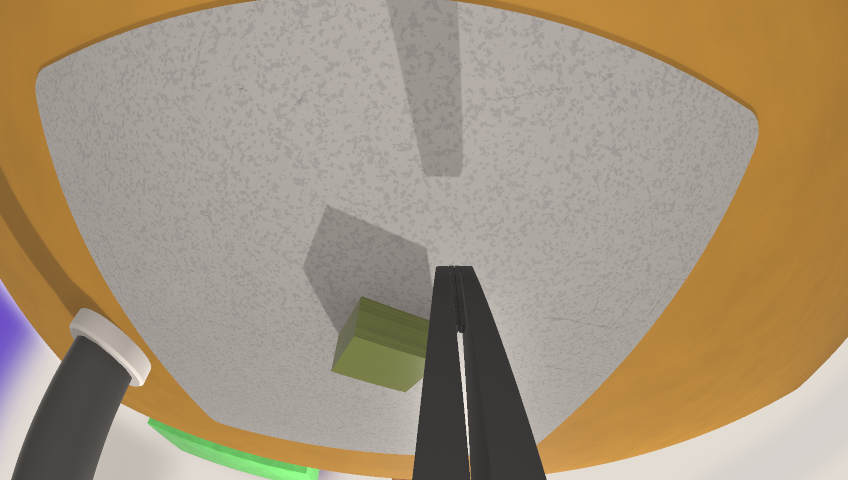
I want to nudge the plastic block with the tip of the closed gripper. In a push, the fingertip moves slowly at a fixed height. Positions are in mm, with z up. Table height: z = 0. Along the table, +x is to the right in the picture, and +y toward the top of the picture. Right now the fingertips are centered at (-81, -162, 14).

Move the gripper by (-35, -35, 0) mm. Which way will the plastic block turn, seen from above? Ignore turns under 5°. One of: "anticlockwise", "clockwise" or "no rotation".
anticlockwise
